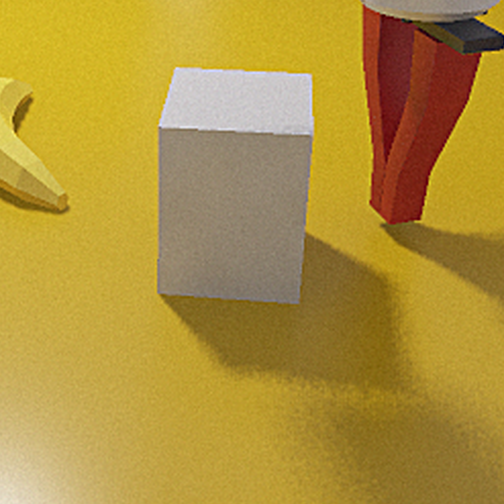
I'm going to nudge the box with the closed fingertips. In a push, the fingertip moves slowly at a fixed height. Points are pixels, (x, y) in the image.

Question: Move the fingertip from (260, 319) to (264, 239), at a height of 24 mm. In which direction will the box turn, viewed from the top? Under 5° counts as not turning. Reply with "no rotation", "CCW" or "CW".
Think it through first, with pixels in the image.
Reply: In the image, it goes mostly up.
The center of mass is at (235, 182). Projected to the push's height, it's at (234, 212).
The push's line passes right of the center of mass.
Pushing up, right of the center of mass, turns it counterclockwise.
Answer: CCW
